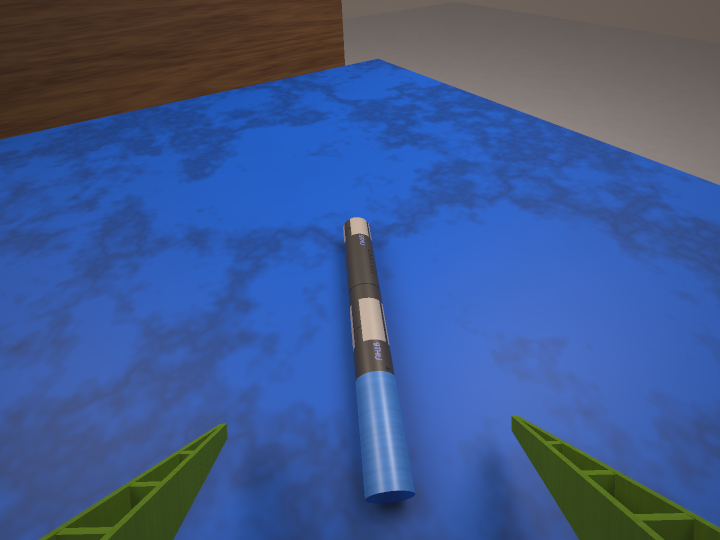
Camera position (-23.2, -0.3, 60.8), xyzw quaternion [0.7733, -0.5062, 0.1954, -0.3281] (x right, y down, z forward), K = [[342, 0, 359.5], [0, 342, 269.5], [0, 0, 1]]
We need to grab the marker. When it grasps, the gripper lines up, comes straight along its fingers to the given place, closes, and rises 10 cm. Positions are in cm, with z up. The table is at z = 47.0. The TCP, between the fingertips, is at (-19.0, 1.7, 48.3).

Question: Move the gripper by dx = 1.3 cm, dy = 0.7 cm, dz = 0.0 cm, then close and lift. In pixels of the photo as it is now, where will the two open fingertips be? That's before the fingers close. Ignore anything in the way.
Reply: (234, 391) and (497, 384)

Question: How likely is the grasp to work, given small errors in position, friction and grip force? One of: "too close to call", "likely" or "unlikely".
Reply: too close to call

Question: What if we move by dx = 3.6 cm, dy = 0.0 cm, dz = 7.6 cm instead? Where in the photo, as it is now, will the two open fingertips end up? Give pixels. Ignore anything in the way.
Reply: (228, 191) and (612, 178)

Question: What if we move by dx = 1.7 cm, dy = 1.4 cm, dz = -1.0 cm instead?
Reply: (233, 386) and (473, 379)

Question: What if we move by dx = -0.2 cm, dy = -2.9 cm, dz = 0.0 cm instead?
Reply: (293, 472) and (604, 464)

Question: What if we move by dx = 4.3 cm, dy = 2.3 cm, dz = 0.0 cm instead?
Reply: (249, 319) and (469, 312)
